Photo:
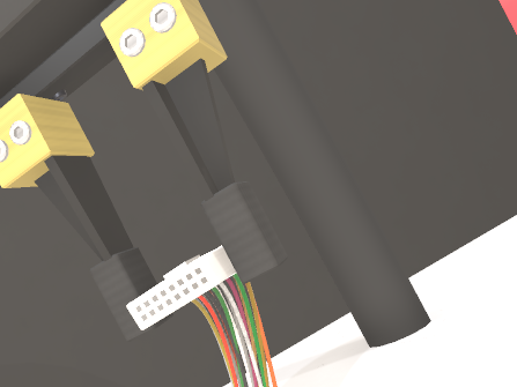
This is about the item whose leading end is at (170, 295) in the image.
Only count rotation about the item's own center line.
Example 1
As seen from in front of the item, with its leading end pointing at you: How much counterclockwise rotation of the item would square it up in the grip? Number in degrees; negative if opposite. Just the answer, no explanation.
-4
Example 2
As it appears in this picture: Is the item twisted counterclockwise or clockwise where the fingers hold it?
Counterclockwise
